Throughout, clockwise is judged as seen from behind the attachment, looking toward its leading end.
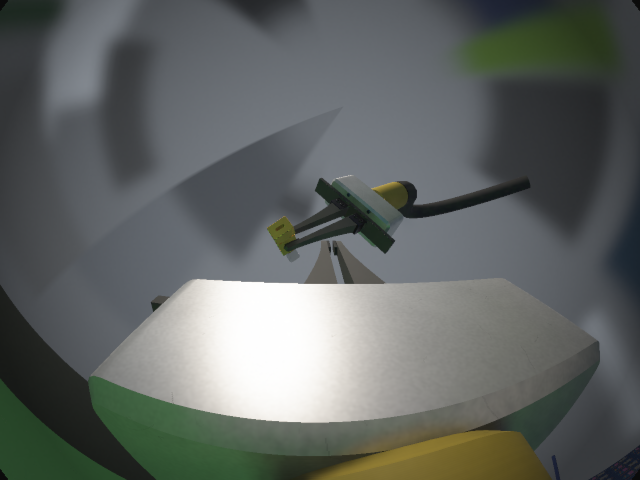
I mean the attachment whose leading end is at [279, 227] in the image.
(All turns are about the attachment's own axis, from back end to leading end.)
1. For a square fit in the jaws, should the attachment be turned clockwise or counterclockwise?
Clockwise
